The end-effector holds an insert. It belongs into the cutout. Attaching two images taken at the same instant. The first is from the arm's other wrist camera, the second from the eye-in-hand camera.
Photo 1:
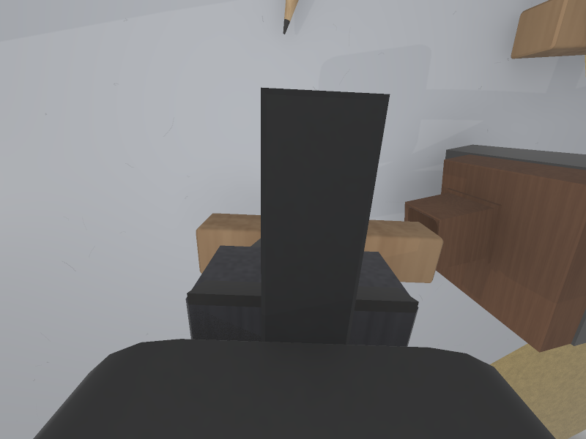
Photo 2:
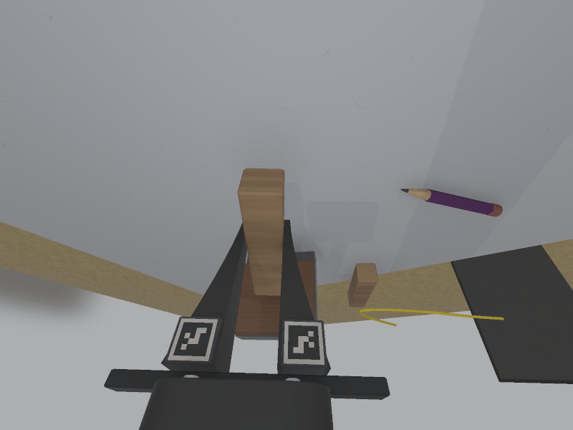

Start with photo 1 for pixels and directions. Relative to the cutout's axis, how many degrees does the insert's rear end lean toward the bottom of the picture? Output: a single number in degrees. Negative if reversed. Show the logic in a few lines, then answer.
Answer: Tip at (425, 251)
50 mm back along its center line: (323, 246)
If it were straight, that would be at (326, 273)
The difference has a component of 27.2 px toward the top of the picture
At about 2.14 px/mm, that's 27.2 / 2.14 = 12.7 mm
Its rear end leans asin(12.7 / 50) = 15° that way, so its tip points toward the bottom of the picture
Answer: -15
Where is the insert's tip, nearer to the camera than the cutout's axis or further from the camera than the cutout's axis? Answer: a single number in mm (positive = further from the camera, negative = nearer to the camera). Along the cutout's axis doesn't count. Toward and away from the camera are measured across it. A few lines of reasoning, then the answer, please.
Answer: Photo 1: tip at (425, 251), cutout at (419, 234)
Photo 2: tip at (269, 283), cutout at (274, 270)
Let g be the gap along the axis, d the offset away from photo 1's camera, and s the offset downward in photo 1
s ≈ 9.0 mm
In photo 1 it looks -0.5 mm out along the axis: 0.85 g + 0.52 d - 0.02 s = -0.5
In photo 2 it looks -7.0 mm out along the axis: 0.46 g + 0.89 d - 0.04 s = -7.0
Solving: g = 6.1 mm, d = -10.6 mm
Answer: -10.6
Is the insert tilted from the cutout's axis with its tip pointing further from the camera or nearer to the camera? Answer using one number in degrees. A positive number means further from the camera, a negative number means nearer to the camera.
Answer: -1
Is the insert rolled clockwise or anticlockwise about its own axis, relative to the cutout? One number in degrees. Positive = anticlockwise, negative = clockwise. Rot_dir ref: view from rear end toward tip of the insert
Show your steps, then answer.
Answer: Across its tip, its midline runs from (420, 269) to (430, 231)
Matched to the cutout, that would run from (420, 269) to (431, 231)
So it's rolled about 2° anticlockwise
Answer: 2
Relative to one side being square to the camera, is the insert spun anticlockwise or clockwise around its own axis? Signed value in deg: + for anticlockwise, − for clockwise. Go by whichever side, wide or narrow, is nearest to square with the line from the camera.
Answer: -26
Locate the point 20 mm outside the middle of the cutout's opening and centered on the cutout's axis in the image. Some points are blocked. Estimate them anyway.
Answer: (384, 241)
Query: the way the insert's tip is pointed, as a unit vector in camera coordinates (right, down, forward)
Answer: [1.00, 0.04, 0.02]
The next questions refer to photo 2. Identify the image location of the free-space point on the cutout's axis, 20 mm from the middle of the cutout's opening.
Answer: (268, 260)
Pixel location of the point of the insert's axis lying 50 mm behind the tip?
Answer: (266, 246)
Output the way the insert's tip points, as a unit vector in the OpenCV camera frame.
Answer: [-0.01, 0.71, 0.70]
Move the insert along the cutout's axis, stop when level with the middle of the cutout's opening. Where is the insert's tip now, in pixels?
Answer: (271, 285)
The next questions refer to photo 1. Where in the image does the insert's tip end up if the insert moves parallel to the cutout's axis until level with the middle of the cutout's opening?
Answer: (437, 248)
